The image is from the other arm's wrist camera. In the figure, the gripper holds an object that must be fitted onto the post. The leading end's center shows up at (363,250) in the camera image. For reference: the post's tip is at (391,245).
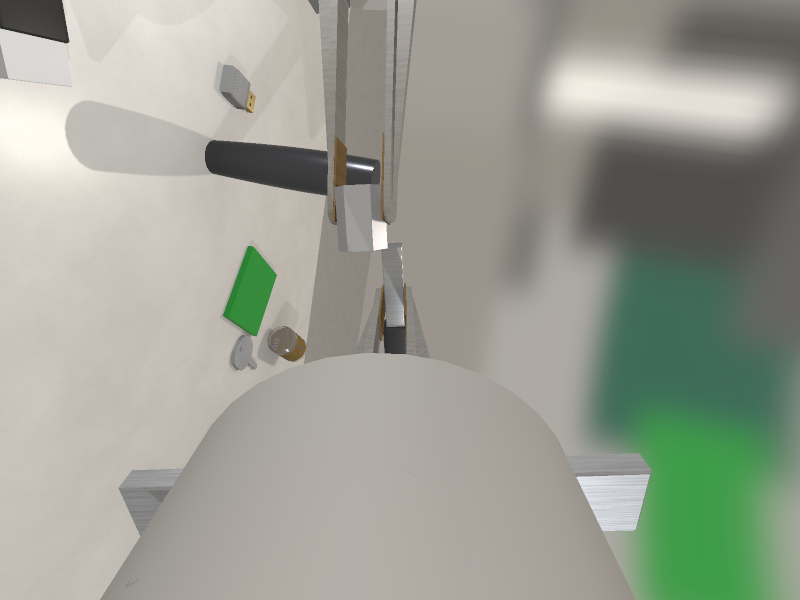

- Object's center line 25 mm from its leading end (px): (359,191)
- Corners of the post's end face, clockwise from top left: (383,243), (402,242), (401,247), (380,248)
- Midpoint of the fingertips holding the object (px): (362,222)
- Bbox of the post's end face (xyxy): [380, 242, 402, 248]
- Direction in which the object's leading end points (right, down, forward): [0.04, 0.97, 0.22]
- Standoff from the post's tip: 2 mm
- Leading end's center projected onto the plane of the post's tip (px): (363,253)
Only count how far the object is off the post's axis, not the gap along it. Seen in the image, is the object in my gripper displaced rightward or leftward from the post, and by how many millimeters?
Leftward, 13 mm
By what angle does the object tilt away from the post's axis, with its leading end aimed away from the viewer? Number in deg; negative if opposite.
-10
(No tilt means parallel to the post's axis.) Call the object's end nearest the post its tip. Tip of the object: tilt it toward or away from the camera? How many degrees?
Away, 10°
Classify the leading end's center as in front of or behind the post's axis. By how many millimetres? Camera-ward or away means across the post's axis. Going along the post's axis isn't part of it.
In front, 12 mm
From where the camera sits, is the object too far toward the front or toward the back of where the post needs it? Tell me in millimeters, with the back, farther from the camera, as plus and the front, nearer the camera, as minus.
-12 mm
